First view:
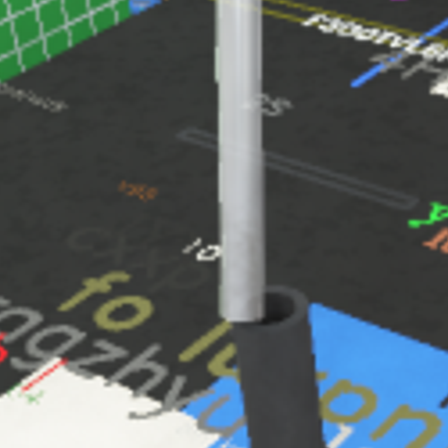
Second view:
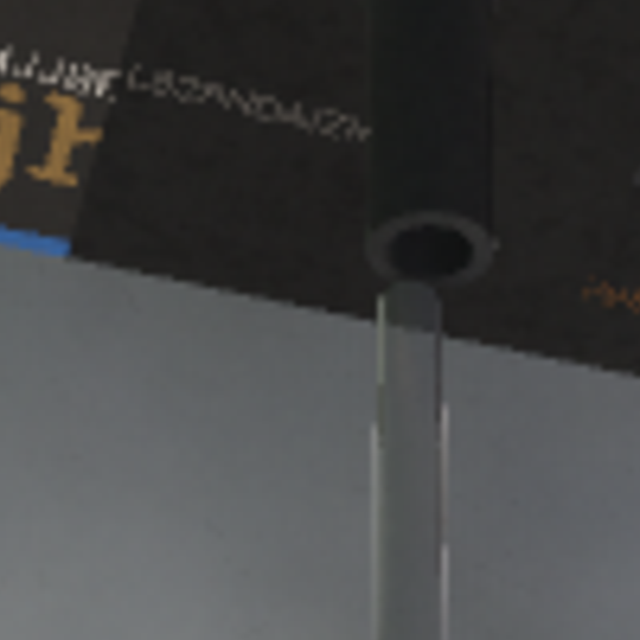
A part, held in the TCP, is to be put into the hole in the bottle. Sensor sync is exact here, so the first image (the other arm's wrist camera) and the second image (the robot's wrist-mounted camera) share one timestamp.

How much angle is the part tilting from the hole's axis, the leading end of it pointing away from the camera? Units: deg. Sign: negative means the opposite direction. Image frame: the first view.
-16.2

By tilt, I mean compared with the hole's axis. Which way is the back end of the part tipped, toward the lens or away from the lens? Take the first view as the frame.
Away from the lens

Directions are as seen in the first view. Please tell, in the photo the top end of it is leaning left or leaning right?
right

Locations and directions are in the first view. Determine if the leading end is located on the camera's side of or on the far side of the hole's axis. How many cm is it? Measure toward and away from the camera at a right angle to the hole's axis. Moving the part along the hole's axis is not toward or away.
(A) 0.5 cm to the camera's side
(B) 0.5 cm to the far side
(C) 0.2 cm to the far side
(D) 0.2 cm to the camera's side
A

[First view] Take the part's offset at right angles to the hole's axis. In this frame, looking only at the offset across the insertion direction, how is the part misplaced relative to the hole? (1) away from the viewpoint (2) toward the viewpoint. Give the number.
2

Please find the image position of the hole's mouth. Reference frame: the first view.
(268, 308)

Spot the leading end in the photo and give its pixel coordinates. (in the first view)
(242, 315)

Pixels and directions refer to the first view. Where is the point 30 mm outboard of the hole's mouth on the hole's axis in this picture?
(249, 160)

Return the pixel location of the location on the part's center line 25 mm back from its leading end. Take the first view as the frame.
(240, 174)

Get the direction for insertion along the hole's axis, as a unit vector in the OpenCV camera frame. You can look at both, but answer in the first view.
[0.03, 0.81, 0.59]

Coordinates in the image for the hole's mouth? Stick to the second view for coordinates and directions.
(430, 252)

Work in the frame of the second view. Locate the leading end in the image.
(409, 307)

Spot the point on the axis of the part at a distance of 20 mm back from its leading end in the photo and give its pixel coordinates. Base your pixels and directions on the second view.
(409, 426)

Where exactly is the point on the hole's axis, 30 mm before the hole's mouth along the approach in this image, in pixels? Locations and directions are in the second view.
(431, 492)

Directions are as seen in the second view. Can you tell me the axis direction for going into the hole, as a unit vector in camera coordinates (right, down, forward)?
[0.00, -0.95, 0.32]

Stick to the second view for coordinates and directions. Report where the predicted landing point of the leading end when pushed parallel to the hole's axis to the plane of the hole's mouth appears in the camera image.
(409, 286)

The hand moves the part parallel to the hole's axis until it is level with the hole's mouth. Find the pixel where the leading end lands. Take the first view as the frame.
(244, 328)

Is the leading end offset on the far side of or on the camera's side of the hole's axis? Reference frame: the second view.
Far side

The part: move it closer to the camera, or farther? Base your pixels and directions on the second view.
Closer

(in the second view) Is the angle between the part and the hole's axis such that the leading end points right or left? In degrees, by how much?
0.3° left
